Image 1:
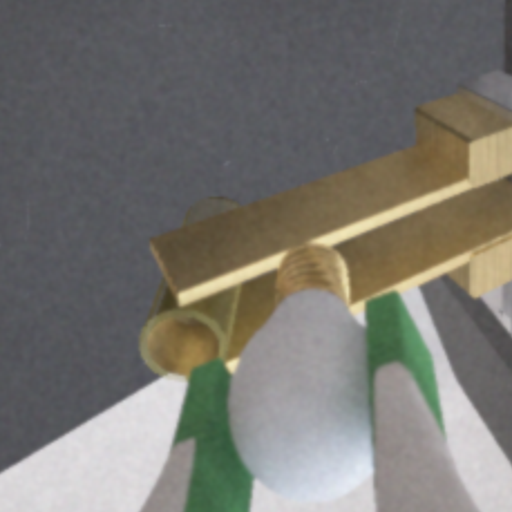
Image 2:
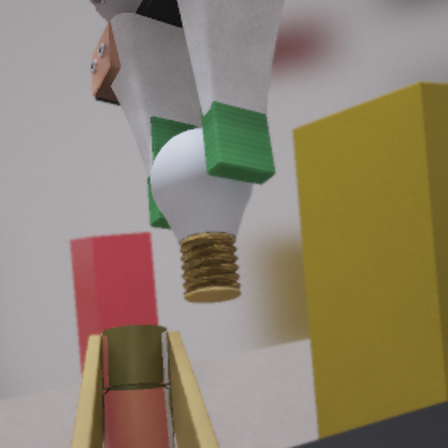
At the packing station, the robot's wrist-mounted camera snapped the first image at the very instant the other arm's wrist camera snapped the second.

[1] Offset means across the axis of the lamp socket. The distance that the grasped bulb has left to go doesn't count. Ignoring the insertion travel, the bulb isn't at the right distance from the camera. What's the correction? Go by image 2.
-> Move it farther from the camera.
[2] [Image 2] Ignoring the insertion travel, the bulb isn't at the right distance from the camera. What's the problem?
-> It's too close to the camera.
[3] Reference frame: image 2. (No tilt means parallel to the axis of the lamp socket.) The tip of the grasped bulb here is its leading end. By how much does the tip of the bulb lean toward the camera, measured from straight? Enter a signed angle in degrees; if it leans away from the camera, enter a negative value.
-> -2°
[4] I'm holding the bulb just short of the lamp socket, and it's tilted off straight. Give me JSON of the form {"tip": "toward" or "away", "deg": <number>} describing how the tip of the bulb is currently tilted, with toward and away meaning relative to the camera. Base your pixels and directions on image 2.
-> {"tip": "away", "deg": 2}
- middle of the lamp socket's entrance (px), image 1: [183, 346]
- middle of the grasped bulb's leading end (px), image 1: [312, 270]
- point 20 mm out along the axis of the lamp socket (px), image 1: [158, 432]
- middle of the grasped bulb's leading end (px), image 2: [212, 297]
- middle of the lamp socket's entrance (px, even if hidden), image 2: [134, 331]
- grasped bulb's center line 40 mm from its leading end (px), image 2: [198, 145]
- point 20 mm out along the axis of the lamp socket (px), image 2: [131, 263]
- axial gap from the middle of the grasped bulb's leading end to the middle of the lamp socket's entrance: 1.5 mm
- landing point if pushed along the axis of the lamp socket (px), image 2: [213, 303]
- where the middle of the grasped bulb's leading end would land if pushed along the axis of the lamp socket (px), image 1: [312, 265]
